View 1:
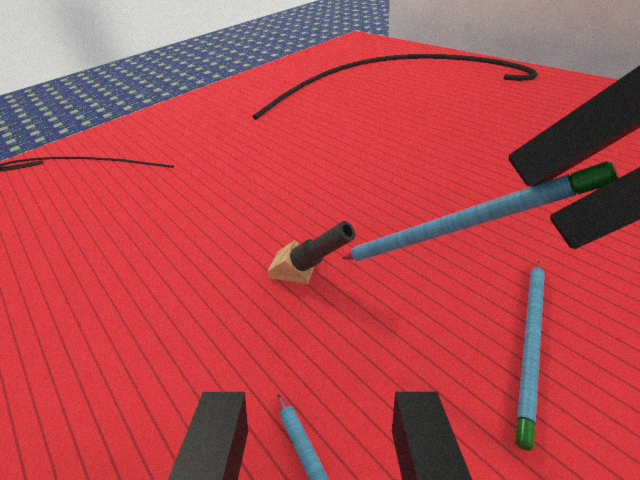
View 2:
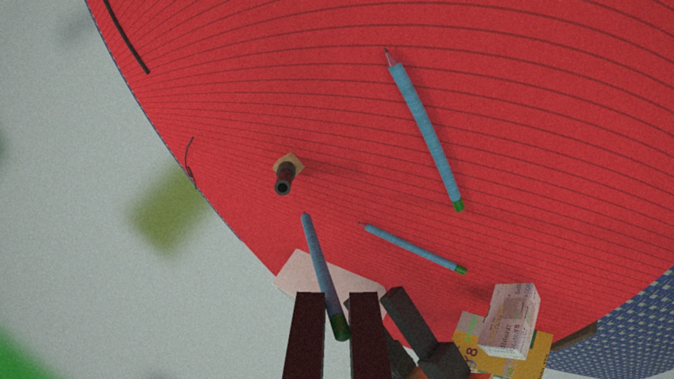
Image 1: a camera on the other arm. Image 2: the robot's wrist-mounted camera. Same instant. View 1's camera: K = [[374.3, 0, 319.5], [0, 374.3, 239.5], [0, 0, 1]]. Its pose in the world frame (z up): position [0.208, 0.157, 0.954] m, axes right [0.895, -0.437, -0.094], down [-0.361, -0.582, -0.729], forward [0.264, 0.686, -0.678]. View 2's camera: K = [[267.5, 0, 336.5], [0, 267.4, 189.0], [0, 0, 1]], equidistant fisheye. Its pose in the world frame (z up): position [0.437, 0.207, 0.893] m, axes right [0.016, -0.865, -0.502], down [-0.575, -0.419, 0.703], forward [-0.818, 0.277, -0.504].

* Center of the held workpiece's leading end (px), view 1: (342, 258)
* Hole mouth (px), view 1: (347, 230)
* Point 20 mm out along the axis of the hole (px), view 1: (374, 214)
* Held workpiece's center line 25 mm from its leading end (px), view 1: (381, 246)
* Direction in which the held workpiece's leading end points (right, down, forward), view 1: [-0.67, 0.26, 0.69]
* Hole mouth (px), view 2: (282, 187)
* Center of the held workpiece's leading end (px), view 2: (304, 211)
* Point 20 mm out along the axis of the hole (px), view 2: (279, 198)
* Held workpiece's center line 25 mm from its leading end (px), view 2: (309, 228)
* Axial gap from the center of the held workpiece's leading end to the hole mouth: 3.9 mm
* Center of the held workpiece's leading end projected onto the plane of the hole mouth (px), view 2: (304, 209)
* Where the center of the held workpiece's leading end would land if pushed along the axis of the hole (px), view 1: (337, 261)
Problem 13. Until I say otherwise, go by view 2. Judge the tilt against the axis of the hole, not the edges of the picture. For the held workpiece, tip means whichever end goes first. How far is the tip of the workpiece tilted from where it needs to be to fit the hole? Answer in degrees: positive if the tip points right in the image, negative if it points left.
-8.3°
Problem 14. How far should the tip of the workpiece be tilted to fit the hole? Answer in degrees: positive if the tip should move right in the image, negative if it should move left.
+8.3°
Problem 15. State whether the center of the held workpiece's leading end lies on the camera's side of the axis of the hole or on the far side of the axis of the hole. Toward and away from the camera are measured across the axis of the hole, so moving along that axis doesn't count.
Far side
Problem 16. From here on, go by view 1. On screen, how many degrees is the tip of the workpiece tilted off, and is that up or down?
7.7°, up
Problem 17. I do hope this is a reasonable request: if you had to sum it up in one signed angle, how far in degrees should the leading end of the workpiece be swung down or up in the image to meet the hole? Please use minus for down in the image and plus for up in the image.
-7.7°
